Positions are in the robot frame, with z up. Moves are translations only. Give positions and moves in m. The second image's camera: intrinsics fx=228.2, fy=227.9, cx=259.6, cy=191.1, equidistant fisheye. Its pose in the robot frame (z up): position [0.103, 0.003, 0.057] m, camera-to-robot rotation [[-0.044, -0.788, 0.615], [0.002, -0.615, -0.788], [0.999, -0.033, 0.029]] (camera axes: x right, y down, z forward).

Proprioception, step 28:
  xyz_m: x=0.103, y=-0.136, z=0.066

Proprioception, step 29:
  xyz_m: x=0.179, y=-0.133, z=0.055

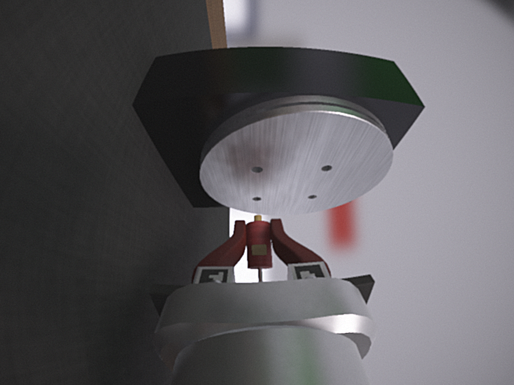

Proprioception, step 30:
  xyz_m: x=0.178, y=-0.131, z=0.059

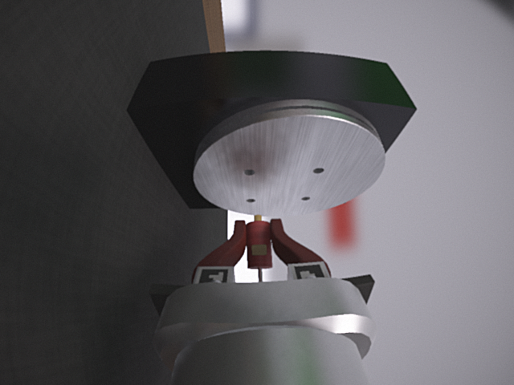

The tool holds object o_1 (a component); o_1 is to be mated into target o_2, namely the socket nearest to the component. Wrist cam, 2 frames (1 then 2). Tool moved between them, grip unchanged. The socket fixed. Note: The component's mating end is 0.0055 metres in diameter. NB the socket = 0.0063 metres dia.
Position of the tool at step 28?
x=0.103, y=-0.136, z=0.066

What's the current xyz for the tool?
x=0.178, y=-0.131, z=0.059

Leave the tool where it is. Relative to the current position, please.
x=0.000, y=0.000, z=0.000
